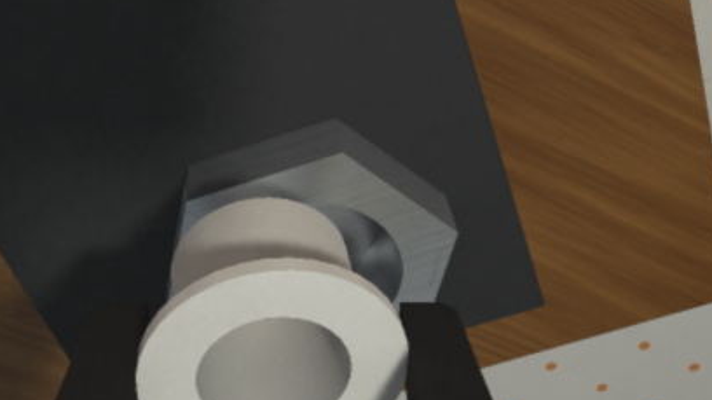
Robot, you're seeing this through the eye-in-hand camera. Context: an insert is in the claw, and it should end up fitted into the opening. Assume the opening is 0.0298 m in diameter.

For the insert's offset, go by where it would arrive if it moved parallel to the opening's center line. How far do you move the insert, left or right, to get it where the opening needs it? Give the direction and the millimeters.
7.0 mm right
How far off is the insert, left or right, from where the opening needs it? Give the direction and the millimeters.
7.0 mm left
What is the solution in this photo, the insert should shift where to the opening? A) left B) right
B
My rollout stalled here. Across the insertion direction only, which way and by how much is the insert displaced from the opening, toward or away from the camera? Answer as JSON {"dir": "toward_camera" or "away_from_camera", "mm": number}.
{"dir": "toward_camera", "mm": 14.5}
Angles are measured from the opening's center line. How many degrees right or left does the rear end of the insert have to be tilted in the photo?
3° left.
